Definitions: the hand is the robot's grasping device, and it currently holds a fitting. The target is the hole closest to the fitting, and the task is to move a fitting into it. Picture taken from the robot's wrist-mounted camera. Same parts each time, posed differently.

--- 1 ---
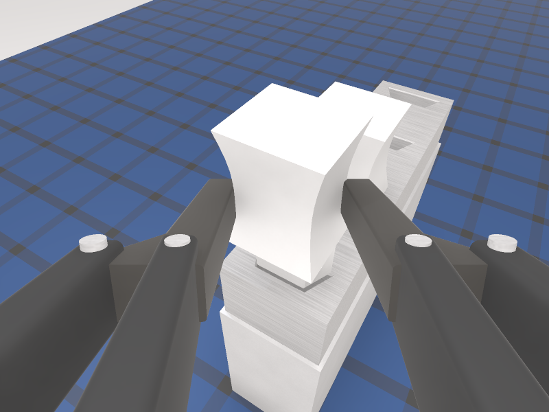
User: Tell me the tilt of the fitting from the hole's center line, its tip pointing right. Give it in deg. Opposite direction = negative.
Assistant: 0.3
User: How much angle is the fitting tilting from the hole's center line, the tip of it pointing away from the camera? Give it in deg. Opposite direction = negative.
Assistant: 0.0
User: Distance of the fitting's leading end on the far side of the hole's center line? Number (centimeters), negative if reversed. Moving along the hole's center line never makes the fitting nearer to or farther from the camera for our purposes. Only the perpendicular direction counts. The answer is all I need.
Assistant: 0.00
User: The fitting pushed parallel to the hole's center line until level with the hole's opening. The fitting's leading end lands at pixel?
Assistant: (287, 267)
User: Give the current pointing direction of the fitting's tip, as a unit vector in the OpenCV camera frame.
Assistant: [-0.01, 0.72, 0.70]
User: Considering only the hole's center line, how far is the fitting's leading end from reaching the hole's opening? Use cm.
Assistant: 0.06 cm

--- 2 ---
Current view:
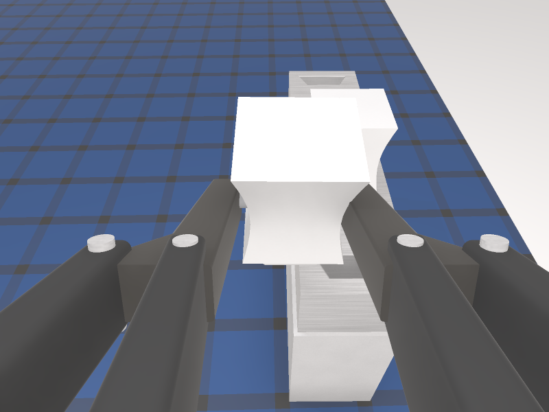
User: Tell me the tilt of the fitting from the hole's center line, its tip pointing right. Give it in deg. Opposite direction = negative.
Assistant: -2.1
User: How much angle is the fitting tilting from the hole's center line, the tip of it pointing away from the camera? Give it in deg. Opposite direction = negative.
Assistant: 8.1
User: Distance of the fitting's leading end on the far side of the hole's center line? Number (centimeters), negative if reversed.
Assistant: -0.65
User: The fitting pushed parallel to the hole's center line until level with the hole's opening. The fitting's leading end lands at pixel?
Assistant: (289, 268)
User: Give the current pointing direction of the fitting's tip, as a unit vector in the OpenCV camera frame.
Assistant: [-0.01, 0.58, 0.81]
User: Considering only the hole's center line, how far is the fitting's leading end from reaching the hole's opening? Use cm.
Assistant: 1.09 cm

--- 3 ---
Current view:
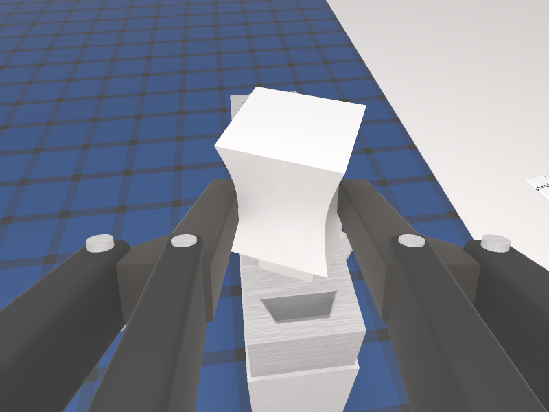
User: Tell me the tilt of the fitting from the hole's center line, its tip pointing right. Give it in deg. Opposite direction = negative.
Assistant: 0.1
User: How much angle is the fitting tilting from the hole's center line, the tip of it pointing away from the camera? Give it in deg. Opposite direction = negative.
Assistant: 0.0
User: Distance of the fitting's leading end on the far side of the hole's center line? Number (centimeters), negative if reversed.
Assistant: 0.69
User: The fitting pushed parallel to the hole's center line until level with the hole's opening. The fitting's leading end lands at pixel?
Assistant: (288, 290)
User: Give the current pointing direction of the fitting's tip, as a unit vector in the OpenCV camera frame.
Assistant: [0.00, 0.70, 0.72]
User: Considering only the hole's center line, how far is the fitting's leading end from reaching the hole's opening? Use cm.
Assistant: 1.85 cm

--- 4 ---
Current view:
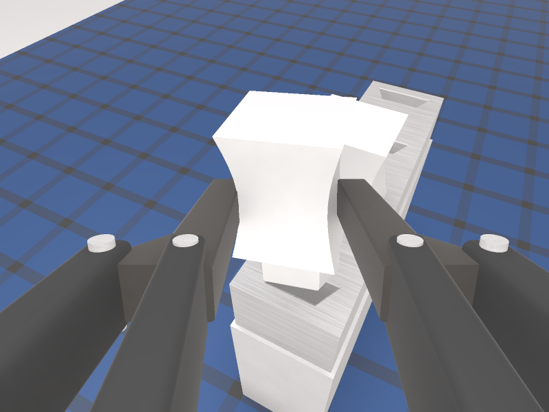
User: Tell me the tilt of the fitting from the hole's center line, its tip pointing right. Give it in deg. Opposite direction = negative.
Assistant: 3.3
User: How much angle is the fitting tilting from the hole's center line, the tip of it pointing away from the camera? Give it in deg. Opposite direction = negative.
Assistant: -8.2
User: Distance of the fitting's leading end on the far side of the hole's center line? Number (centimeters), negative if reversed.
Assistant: -0.23
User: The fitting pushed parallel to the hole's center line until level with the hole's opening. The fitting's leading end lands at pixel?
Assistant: (293, 286)
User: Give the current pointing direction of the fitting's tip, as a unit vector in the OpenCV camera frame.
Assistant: [0.05, 0.79, 0.61]
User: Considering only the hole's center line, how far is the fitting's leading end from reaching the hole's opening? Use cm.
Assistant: 0.81 cm

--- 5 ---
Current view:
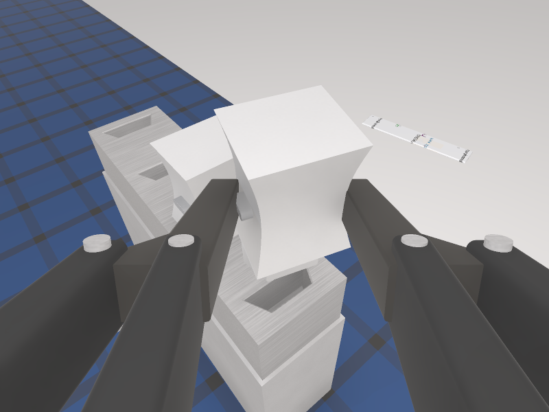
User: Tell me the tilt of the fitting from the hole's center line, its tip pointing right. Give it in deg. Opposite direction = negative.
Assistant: -0.7
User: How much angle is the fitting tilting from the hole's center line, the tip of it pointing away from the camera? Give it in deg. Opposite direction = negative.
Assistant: 3.0
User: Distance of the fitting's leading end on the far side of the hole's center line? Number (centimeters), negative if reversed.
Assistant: 0.14
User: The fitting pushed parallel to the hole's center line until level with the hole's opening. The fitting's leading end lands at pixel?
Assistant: (287, 284)
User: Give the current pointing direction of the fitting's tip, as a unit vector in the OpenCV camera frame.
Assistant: [0.01, 0.67, 0.74]
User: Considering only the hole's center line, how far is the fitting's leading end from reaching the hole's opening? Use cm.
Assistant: 1.48 cm

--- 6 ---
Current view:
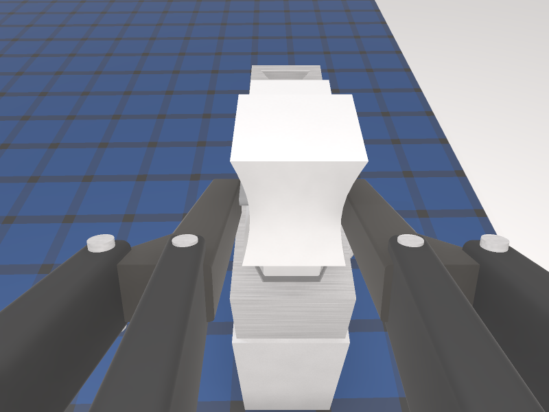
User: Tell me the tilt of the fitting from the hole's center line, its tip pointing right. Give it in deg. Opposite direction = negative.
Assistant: 0.0
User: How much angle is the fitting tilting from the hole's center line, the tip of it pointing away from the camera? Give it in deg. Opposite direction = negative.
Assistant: 0.0
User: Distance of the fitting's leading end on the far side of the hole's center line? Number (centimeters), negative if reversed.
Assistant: 0.00
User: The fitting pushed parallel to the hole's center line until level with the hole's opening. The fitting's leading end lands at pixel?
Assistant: (291, 268)
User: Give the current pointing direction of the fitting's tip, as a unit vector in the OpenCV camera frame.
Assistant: [0.00, 0.70, 0.72]
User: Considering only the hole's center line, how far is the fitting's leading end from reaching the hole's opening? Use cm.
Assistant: 0.25 cm

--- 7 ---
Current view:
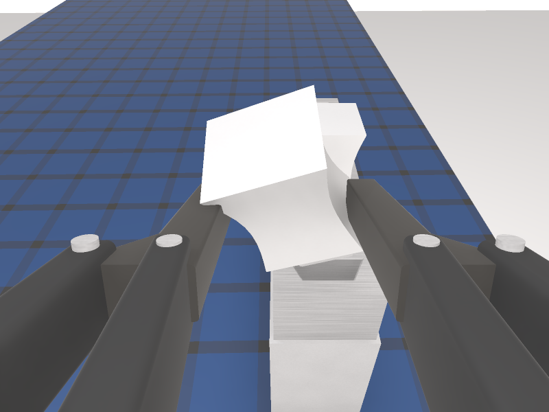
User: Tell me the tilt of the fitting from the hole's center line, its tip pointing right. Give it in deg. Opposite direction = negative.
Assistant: 18.0
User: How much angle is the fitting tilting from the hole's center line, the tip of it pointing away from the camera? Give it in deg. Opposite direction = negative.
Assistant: 18.9
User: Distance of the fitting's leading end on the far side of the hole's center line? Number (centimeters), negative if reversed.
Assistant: -0.41
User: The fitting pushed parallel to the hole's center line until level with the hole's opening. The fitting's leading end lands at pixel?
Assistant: (322, 275)
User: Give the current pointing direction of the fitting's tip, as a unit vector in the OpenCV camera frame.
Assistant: [0.36, 0.53, 0.77]
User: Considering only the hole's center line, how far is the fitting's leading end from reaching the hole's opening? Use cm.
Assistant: 1.58 cm

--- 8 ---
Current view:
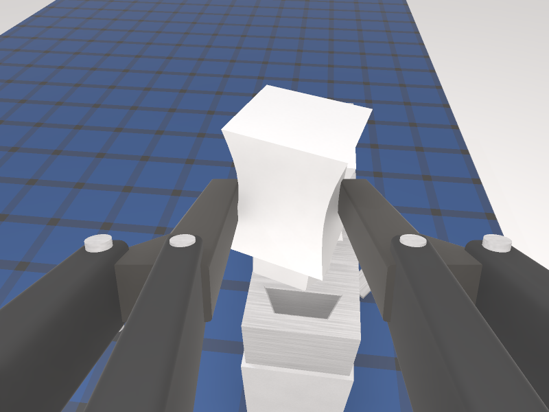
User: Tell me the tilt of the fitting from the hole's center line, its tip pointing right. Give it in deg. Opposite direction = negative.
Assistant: -3.1
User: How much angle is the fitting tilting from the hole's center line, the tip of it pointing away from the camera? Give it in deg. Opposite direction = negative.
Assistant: -3.5
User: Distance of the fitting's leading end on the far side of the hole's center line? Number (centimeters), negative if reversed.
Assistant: 0.06
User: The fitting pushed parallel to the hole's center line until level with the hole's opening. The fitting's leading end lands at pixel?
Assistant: (283, 300)
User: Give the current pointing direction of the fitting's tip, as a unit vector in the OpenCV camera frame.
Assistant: [-0.06, 0.76, 0.65]
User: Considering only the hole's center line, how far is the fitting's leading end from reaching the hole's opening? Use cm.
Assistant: 1.93 cm
